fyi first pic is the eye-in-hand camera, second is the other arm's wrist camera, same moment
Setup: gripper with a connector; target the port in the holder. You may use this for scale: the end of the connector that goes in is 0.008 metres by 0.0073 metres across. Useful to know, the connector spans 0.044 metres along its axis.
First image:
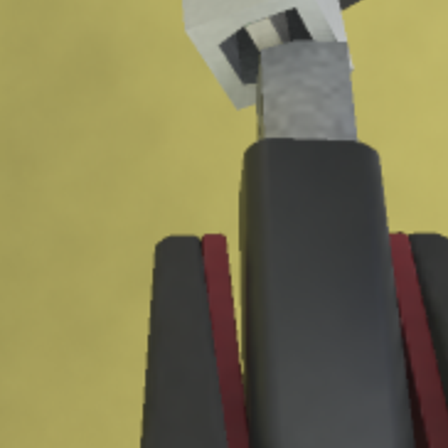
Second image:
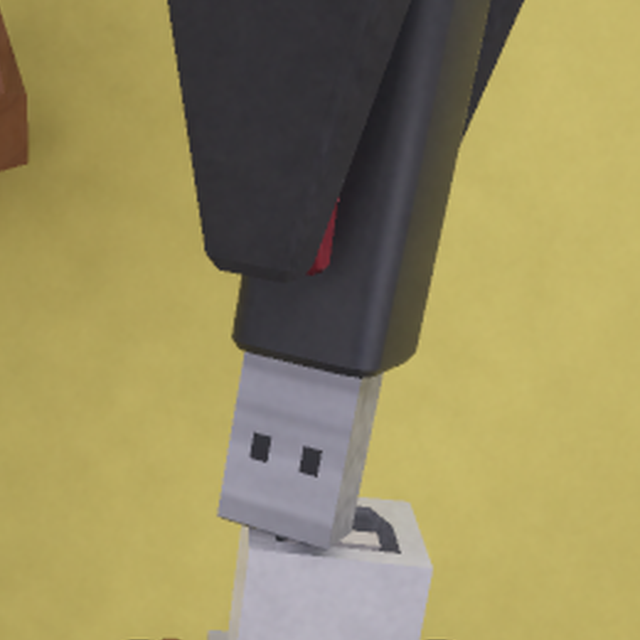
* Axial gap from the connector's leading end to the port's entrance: 0.5 mm
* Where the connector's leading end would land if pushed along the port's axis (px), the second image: (290, 528)
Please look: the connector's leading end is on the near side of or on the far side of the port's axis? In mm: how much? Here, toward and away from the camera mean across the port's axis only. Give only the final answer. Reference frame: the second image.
1.8 mm to the near side
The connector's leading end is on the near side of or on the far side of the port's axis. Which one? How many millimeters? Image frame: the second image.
1.8 mm to the near side
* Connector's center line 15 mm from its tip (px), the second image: (331, 308)
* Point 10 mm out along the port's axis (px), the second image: (354, 388)
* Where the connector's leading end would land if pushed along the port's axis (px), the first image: (298, 66)
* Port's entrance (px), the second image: (333, 524)
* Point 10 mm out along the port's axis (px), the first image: (284, 139)
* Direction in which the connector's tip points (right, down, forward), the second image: [-0.12, 0.94, 0.31]
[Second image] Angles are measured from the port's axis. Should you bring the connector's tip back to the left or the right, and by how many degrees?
The right, 2°
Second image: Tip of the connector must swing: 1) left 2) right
2
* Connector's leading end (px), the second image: (291, 522)
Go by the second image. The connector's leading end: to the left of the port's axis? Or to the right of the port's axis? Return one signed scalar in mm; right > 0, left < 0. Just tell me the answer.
-2.8
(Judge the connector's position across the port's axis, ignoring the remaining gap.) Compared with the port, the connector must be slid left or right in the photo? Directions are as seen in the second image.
Right
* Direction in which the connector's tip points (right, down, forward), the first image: [0.07, -0.72, 0.69]
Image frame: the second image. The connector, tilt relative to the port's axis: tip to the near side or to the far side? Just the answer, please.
Near side
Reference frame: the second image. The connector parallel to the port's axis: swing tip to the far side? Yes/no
Yes
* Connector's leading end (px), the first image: (299, 70)
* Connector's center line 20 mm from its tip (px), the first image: (312, 255)
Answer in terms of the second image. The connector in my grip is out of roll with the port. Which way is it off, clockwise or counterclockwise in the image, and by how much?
Clockwise, by 26°.
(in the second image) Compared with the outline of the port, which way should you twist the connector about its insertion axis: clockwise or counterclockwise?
Twist it counterclockwise.
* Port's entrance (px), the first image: (270, 51)
